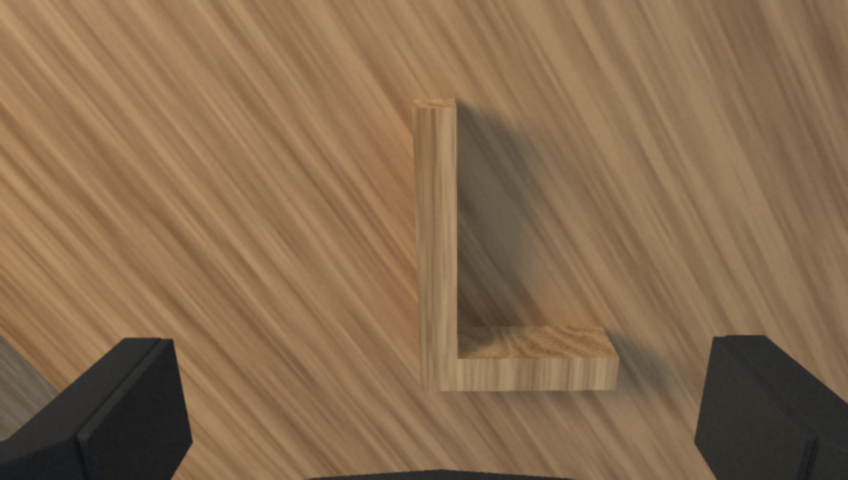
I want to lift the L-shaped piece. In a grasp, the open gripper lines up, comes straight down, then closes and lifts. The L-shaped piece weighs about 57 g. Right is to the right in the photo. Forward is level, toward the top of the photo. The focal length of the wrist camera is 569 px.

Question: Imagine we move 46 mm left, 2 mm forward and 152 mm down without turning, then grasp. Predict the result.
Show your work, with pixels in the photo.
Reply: Open fingertips: (224, 173) and (435, 171)
Their height above the table: 12 mm
Way in: a finger hits the L-shaped piece at (436, 155).
Answer: A finger hits the L-shaped piece on the way in.

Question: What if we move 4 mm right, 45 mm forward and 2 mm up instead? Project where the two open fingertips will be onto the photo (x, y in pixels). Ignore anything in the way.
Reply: (163, 141) and (789, 132)

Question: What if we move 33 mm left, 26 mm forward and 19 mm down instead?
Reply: (33, 218) and (503, 213)
